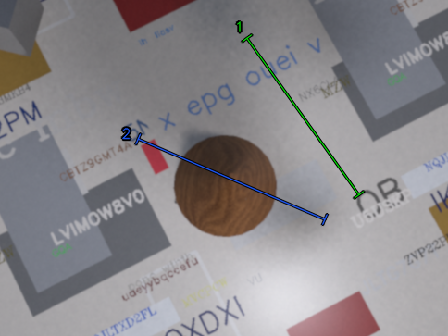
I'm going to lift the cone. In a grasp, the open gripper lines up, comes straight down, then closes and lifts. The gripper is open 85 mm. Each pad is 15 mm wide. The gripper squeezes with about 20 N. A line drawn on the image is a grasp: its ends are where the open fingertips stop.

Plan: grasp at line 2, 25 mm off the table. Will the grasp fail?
Yes.
